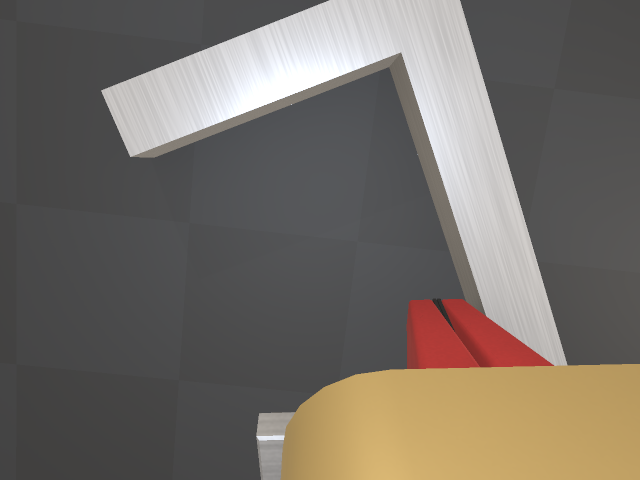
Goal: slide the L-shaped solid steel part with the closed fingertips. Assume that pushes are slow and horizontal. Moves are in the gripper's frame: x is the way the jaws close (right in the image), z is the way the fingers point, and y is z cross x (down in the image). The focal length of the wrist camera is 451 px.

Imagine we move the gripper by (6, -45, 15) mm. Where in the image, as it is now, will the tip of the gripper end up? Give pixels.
(463, 139)

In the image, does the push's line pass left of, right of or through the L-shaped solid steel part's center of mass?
Right of it

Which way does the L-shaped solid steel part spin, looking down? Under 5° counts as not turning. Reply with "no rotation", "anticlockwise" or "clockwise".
anticlockwise
